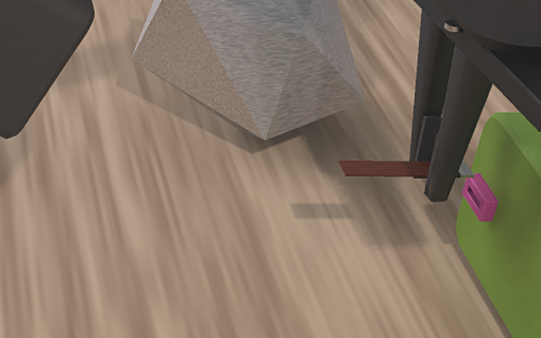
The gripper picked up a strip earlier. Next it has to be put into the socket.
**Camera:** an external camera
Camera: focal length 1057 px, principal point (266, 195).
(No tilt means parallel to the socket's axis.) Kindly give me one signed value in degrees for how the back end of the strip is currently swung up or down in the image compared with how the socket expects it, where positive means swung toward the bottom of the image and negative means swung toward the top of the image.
-1.7°
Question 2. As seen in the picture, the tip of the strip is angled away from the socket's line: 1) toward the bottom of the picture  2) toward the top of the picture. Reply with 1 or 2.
1
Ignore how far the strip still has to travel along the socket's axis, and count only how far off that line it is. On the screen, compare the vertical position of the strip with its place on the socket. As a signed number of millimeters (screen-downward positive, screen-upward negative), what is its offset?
-8.0 mm
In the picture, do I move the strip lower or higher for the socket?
Move it lower in the picture.
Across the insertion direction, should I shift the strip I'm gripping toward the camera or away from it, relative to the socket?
I should shift it away from the camera.
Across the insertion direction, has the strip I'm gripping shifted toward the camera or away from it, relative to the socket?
It has shifted toward the camera.
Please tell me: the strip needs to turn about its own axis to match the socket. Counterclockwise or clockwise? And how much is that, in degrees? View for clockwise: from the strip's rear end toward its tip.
clockwise, 4.9°
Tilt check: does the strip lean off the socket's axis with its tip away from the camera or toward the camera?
toward
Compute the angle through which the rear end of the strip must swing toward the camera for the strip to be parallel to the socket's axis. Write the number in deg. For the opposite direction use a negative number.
2.2
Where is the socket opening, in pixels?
(473, 197)
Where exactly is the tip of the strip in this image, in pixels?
(469, 169)
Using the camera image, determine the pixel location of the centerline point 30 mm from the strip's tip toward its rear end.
(367, 168)
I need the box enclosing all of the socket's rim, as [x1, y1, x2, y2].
[466, 185, 479, 209]
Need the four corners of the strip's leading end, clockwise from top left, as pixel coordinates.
(464, 161), (474, 175), (473, 178), (464, 164)
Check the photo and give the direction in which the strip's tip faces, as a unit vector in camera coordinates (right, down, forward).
[0.98, 0.01, 0.22]
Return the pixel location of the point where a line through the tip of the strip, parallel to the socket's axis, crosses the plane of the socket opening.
(488, 169)
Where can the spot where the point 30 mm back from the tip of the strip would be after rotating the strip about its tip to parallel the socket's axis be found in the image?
(368, 171)
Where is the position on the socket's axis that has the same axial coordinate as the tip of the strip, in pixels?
(454, 197)
